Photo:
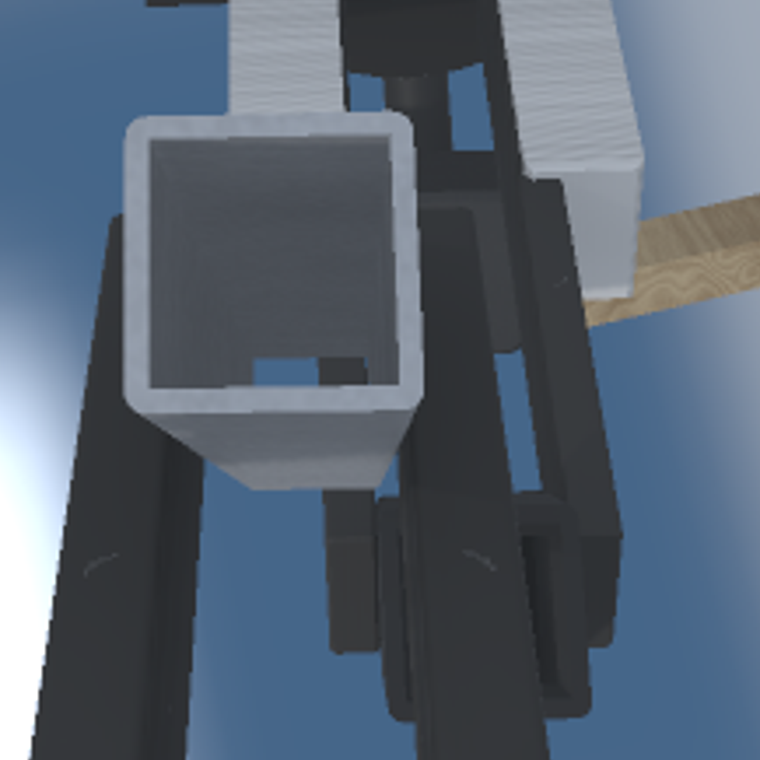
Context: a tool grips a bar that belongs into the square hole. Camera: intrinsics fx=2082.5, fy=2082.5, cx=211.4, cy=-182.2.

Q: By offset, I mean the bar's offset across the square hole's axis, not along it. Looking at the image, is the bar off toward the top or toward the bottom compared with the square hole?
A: It's off toward the top of the image.
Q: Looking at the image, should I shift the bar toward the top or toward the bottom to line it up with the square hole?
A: Shift it toward the bottom of the image.
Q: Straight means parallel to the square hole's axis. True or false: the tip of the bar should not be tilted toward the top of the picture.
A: False
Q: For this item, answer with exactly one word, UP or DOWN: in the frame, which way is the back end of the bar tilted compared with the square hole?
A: UP
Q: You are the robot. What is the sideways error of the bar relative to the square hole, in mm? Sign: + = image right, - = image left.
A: -18.5 mm
